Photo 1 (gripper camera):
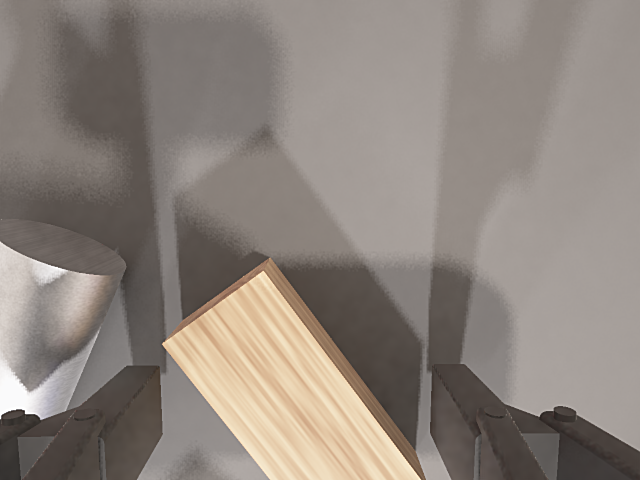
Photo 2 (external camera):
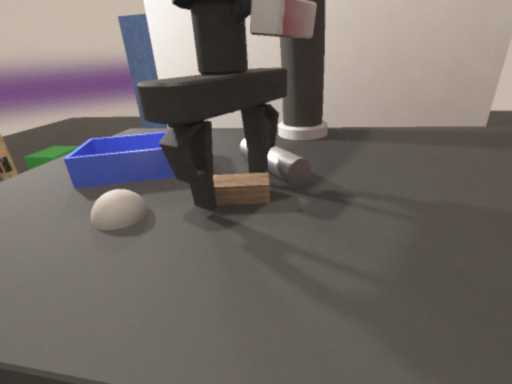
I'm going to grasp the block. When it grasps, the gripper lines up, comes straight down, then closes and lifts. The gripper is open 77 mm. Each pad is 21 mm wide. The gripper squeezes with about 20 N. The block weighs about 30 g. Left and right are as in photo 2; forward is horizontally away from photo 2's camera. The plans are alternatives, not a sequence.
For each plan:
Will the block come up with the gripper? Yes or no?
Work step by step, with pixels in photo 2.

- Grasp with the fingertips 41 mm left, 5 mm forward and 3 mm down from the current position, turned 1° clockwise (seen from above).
Open fingertips: (169, 205) and (222, 179)
Their height above the table: 6 mm
Way in: clear.
The fingers overlap it by 14 mm from their tips.
They meet a corner or a slope.
That's too steep for friction to hold.
Answer: No

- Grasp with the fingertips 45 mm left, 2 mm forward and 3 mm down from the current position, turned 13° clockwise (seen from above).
Open fingertips: (160, 205) and (223, 182)
Their height above the table: 6 mm
Way in: clear.
The fingers overlap it by 15 mm from their tips.
They meet a corner or a slope.
That's too steep for friction to hold.
Answer: No

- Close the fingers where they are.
Open fingertips: (209, 204) and (255, 177)
Their height above the table: 9 mm
Way in: clear.
The fingers overlap it by 12 mm from their tips.
Width at the pads: 41 mm
Once gripped, the pads press on it head-on.
Weight: about 30 g
Center of mass: (233, 188), 0 mm horizontally from the middle of where it's gripped
The pads can hold that.
Answer: Yes

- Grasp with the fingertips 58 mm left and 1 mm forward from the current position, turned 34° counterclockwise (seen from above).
Open fingertips: (170, 208) and (190, 177)
Their height above the table: 9 mm
Way in: clear.
Between the pads: nothing. They close 8 mm to the side of it.
Answer: No

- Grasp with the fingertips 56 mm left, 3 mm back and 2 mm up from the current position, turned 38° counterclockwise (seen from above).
Open fingertips: (189, 177) and (173, 209)
Their height above the table: 11 mm
Way in: clear.
Between the pads: nothing. They close 6 mm to the side of it.
Answer: No
